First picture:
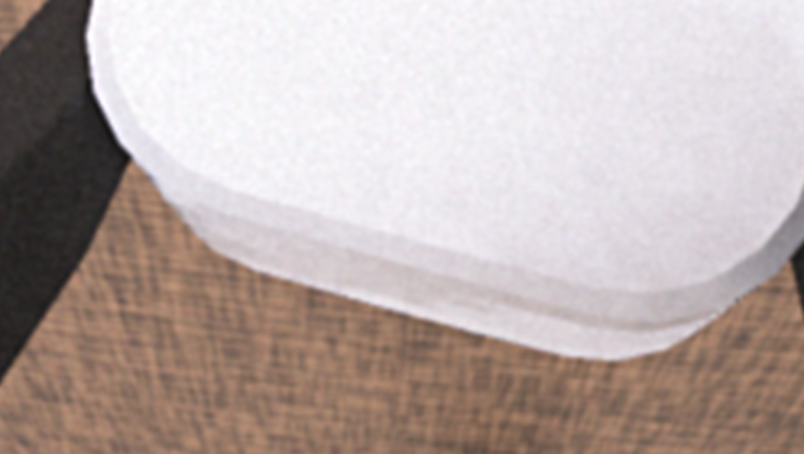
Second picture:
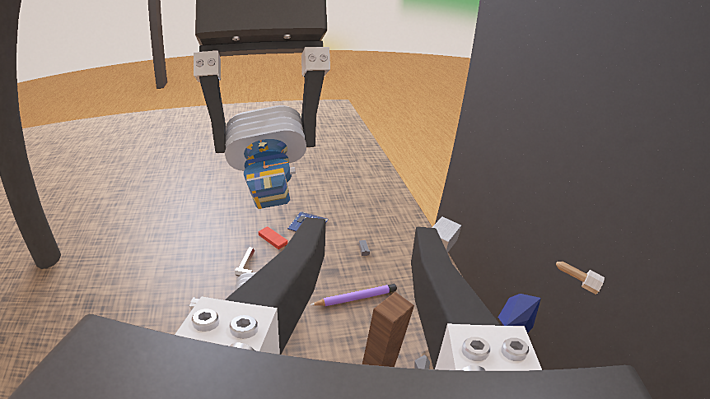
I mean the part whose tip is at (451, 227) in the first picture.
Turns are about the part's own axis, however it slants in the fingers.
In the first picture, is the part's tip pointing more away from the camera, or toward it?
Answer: away
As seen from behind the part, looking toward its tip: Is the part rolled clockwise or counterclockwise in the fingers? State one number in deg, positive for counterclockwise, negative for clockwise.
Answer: -10
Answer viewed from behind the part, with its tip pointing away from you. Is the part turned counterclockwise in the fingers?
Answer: no
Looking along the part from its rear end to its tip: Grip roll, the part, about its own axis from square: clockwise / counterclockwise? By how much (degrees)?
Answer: 10° clockwise
